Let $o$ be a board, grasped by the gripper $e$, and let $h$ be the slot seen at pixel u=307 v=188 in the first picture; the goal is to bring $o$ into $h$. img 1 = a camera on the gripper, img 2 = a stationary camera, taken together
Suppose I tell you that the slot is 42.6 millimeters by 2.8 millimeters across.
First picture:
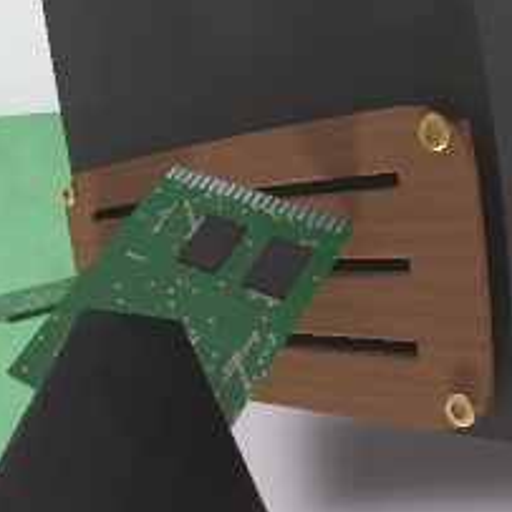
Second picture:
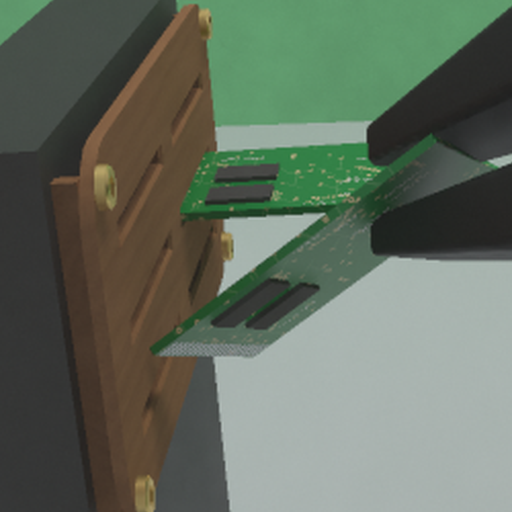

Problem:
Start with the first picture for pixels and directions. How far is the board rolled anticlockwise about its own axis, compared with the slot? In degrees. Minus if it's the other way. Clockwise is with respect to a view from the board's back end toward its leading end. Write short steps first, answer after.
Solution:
Across its leading end, its midline runs from (173, 166) to (354, 225)
Matched to the slot, that would run from (191, 201) to (340, 184)
So it's rolled about 29° clockwise
So: -29
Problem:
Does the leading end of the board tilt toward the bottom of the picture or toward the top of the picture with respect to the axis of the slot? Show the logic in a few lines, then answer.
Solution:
Leading end at (259, 193)
30 mm back along its center line: (180, 303)
If it were straight, that would be at (140, 213)
The difference has a component of 96.5 px toward the bottom of the picture
At about 5.62 px/mm, that's 96.5 / 5.62 = 17.2 mm
Its back end leans asin(17.2 / 30) = 35° that way, so its leading end points toward the top of the picture
So: Up
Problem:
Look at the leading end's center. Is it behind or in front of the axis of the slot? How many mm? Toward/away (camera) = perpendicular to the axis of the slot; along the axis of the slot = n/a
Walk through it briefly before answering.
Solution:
The first picture: leading end at (259, 193), slot at (307, 188)
The second picture: leading end at (204, 353), slot at (163, 370)
Let g be the gap along the axis, d the offset away from the first picture's camera, and s the offset downward in the first picture
s ≈ -0.6 mm
In the first picture it looks 9.6 mm out along the axis: 0.64 g + 0.77 d = 9.6
In the second picture it looks 7.3 mm out along the axis: 0.98 g + 0.16 d - 0.08 s = 7.3
Solving: g = 6.2 mm, d = 7.3 mm
So: Behind, 7.3 mm
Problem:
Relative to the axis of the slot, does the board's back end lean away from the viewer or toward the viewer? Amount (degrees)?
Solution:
Away, 1 deg
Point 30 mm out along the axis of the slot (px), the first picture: (195, 207)
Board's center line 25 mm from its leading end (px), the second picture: (316, 269)
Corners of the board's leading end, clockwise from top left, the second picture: (148, 348), (248, 350), (253, 357), (153, 356)
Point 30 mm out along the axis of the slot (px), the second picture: (340, 362)
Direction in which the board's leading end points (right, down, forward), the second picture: [-0.76, 0.56, 0.34]
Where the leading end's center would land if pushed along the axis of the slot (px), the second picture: (170, 354)
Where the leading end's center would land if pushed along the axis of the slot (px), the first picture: (279, 190)
